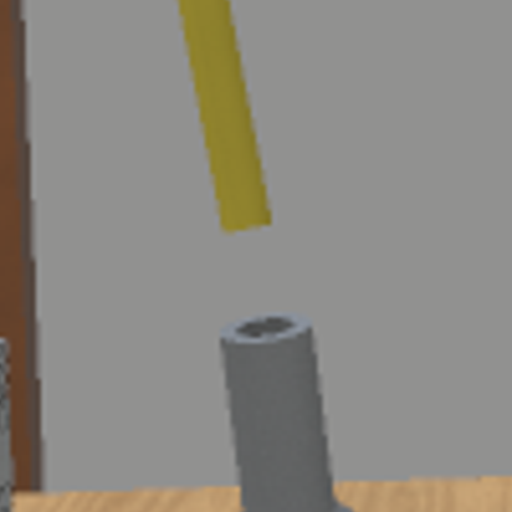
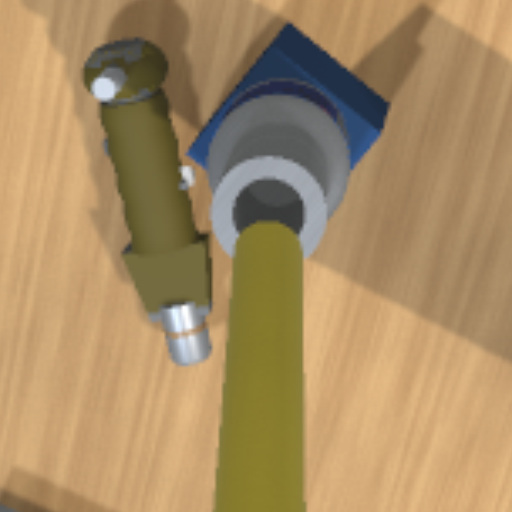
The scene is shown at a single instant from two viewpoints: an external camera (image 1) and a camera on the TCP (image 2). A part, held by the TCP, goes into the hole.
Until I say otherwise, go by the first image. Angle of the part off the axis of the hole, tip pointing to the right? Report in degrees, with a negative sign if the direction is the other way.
4
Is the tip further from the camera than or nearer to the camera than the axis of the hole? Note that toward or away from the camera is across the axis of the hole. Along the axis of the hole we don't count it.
further
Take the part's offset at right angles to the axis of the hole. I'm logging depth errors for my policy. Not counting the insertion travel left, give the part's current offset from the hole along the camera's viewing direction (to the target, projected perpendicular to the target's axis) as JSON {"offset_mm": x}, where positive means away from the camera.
{"offset_mm": 1.2}
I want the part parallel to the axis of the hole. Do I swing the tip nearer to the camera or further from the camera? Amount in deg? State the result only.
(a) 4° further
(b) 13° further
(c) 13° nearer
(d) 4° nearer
b
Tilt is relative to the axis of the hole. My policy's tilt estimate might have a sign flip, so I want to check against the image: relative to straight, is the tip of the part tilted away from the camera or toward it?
The tip is tilted toward the camera.
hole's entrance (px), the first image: (265, 327)
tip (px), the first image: (247, 228)
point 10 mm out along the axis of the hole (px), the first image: (258, 269)
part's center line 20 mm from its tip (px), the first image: (224, 108)
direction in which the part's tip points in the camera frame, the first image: [0.19, 0.98, -0.02]
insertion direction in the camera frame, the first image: [0.11, 0.97, 0.19]
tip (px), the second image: (268, 252)
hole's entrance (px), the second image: (268, 214)
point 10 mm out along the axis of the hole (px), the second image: (265, 230)
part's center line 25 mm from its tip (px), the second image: (264, 355)
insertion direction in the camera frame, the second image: [-0.01, -0.20, 0.98]
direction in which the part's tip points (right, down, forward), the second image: [-0.03, -0.41, 0.91]
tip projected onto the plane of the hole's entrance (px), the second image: (273, 223)
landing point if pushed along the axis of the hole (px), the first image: (260, 326)
